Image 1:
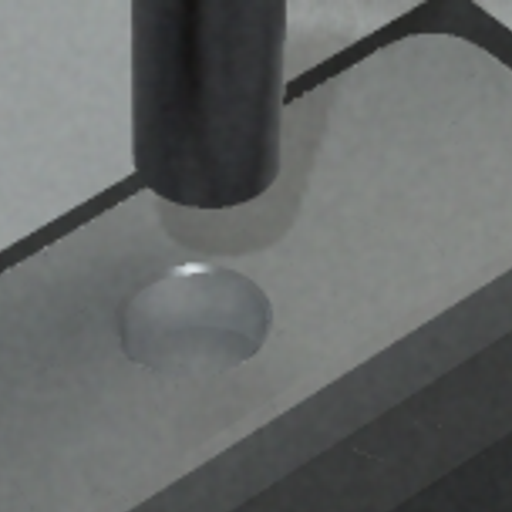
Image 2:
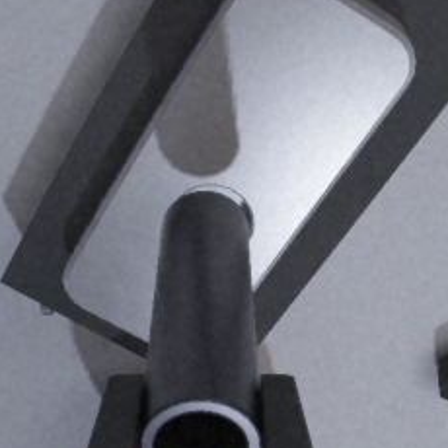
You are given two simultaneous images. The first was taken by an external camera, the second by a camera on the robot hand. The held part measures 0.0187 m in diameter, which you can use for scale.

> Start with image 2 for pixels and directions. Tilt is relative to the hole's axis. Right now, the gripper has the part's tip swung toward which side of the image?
Left

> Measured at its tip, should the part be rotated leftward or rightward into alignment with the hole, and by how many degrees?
Rightward, 5°

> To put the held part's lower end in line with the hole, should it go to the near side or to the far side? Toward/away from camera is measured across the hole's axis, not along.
far side

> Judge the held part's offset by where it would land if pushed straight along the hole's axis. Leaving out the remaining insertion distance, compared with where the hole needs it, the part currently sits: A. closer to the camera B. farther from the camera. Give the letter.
A

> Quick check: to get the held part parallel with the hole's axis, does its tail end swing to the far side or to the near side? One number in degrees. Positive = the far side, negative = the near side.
2

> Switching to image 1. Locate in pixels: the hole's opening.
[192, 320]

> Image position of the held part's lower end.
[207, 156]

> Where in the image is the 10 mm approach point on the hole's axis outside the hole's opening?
[185, 264]

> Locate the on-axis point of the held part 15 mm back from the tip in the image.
[208, 66]

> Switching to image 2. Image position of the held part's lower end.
[204, 229]

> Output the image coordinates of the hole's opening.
[212, 222]

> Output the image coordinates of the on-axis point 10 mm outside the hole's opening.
[207, 242]

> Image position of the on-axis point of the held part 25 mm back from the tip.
[203, 290]

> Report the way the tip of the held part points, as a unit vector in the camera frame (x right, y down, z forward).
[0.00, -0.54, 0.84]

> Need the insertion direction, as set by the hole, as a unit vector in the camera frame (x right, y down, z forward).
[0.10, -0.55, 0.83]

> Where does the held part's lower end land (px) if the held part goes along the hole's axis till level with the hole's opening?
[213, 188]

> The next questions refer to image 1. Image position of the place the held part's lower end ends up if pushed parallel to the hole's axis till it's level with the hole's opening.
[220, 273]

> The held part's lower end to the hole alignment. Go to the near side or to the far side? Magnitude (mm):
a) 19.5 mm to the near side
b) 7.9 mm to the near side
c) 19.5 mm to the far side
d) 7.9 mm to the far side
b
